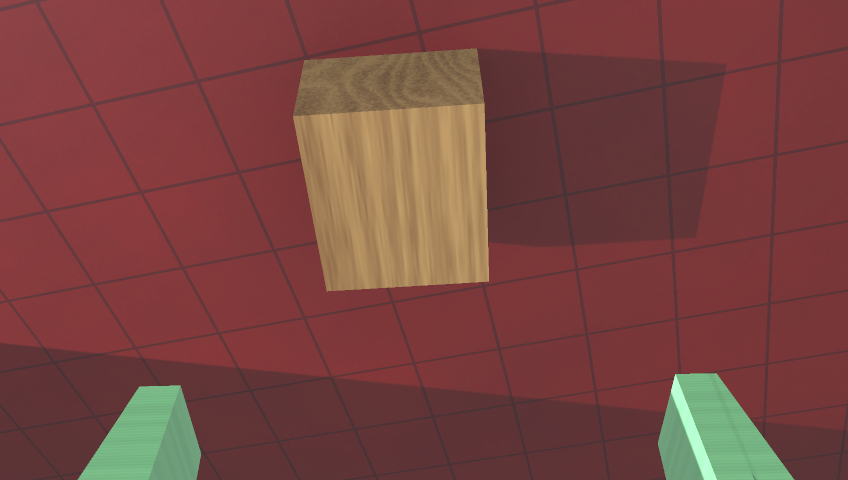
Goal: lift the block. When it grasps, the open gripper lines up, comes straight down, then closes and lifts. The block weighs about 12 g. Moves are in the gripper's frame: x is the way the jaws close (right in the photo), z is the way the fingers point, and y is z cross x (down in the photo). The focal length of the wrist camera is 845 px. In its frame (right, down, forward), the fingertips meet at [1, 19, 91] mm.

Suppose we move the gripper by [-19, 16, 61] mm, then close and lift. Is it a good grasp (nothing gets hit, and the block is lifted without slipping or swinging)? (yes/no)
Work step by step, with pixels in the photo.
Open fingertips: [171, 201] and [462, 195]
Their height above the table: 13 mm
Way in: a finger hits the block at [487, 236].
Answer: no
